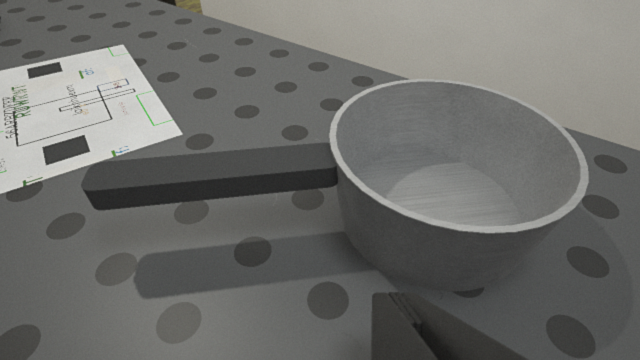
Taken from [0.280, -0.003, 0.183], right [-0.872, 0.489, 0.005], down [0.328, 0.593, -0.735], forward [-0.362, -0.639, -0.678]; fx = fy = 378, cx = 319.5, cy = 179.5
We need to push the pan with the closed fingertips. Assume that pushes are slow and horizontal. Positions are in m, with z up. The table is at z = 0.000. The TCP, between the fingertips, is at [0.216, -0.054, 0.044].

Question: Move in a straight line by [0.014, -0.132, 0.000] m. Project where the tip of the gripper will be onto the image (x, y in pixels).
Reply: [242, 142]

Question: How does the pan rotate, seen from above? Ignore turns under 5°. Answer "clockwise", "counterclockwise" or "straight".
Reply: clockwise
